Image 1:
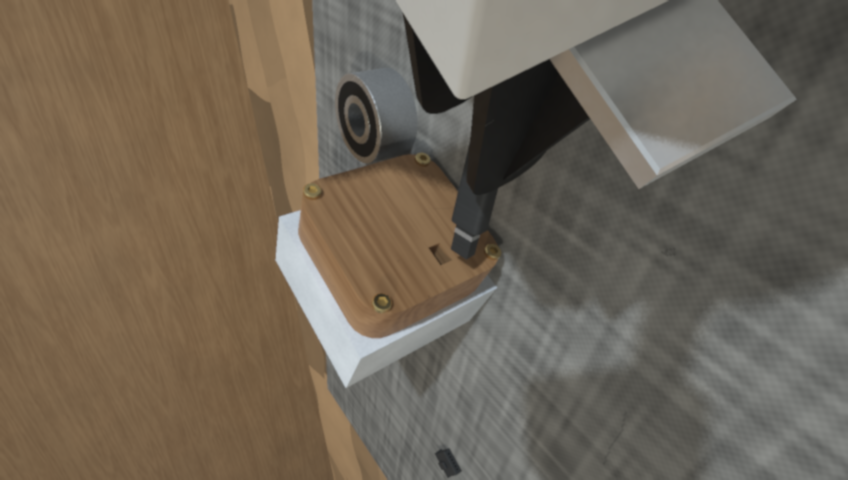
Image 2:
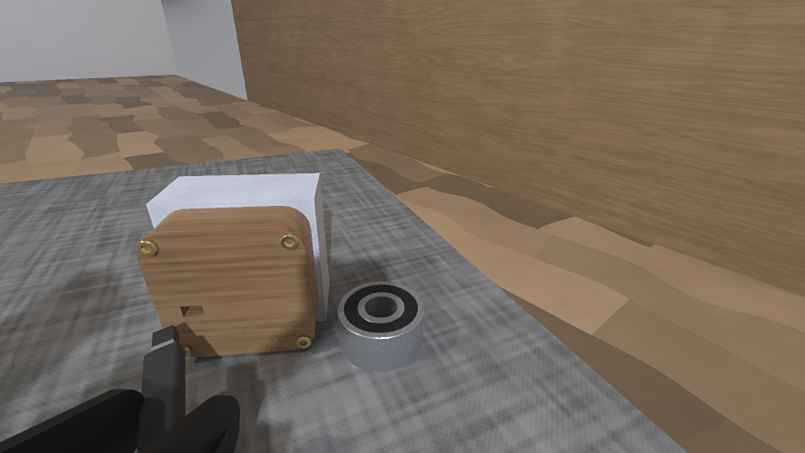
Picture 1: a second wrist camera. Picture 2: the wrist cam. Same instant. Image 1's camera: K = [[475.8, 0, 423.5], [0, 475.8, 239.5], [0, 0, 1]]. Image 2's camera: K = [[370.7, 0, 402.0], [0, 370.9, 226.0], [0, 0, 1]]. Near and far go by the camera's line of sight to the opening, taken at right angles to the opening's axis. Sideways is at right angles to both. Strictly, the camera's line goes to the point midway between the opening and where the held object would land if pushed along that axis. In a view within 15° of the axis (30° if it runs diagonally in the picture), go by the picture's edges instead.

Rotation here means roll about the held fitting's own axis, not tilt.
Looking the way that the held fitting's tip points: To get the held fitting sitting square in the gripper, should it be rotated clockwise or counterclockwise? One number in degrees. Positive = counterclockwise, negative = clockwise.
-6

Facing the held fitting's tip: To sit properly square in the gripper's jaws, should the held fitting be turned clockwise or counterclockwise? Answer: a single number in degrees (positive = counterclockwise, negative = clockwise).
6

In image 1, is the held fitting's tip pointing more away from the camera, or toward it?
Away

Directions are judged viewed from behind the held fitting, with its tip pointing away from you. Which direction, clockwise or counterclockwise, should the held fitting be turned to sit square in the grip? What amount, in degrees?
Clockwise, 6°
